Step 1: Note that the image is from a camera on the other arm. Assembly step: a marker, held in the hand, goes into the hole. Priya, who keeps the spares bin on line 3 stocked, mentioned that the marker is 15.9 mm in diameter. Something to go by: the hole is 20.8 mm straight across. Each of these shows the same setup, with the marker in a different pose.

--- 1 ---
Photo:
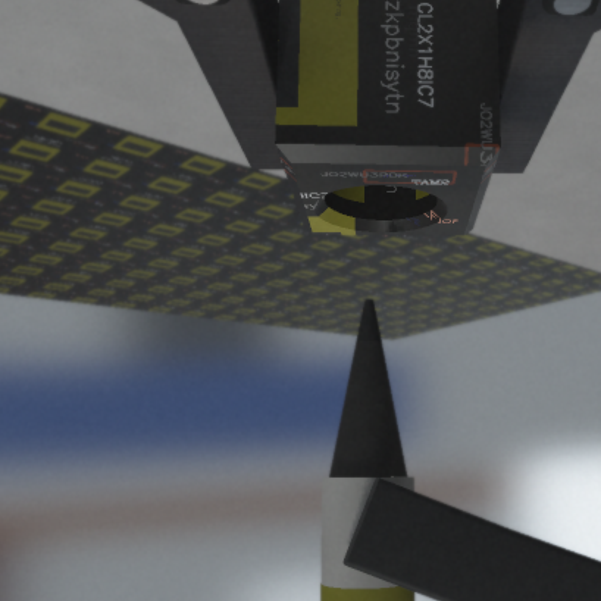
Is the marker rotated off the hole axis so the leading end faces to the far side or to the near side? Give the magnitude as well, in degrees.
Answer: 0°

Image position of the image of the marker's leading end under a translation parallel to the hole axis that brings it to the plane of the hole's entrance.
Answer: [369, 212]

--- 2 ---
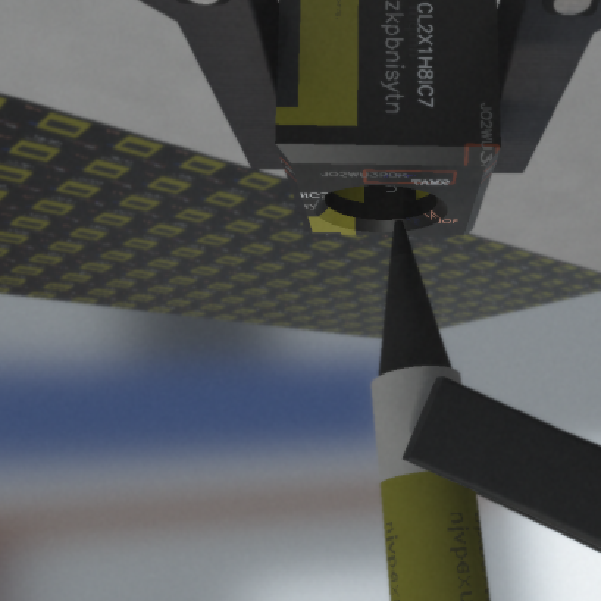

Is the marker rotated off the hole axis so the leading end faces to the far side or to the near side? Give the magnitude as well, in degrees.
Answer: Far side, 10°

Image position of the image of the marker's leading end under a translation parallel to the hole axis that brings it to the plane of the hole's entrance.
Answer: [398, 219]
